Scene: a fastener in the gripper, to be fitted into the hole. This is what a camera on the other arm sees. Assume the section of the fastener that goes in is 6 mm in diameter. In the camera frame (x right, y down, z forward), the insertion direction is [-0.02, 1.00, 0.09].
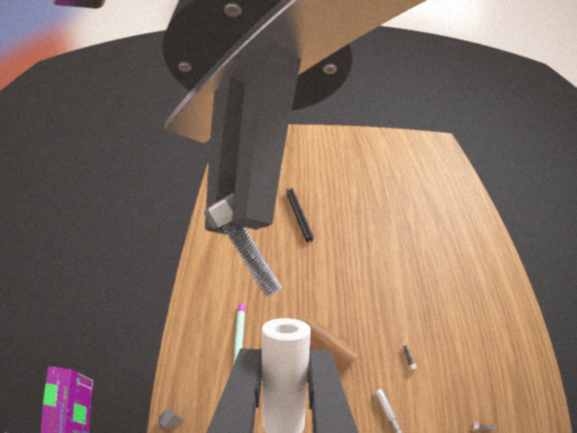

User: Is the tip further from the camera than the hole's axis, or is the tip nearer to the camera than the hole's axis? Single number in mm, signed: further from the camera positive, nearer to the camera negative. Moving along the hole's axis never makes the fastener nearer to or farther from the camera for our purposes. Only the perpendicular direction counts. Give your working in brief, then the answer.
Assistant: Tip at (273, 290), hole at (286, 327)
Gap along the axis ≈ 9.6 mm
Pushed straight in, it lands at (272, 319)
Its miss has a component of 7.8 px further from the camera
Scale that way ≈ 1.38 px/mm
Offset = 7.8 / 1.38 = 5.7 mm
Answer: 5.7
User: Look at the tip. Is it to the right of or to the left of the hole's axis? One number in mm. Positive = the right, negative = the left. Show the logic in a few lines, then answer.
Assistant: Tip at (273, 290), hole at (286, 327)
Gap along the axis ≈ 9.6 mm
Pushed straight in, it lands at (272, 319)
Its miss has a component of 13.4 px to the left
Scale that way ≈ 3.35 px/mm
Offset = 13.4 / 3.35 = 4.0 mm
Answer: -4.0
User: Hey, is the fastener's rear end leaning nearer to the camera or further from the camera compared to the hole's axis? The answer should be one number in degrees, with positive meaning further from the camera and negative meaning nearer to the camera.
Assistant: -7
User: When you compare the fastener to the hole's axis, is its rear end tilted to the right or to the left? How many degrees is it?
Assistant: 30 deg left
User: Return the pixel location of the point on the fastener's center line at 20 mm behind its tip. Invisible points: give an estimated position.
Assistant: (238, 234)
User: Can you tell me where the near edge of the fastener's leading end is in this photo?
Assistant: (273, 294)
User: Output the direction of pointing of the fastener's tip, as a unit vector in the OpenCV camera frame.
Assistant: [0.48, 0.85, 0.20]
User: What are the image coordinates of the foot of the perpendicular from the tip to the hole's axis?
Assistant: (286, 297)
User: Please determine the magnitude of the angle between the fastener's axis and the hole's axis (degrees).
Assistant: 31
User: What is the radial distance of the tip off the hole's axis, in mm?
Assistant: 6.9
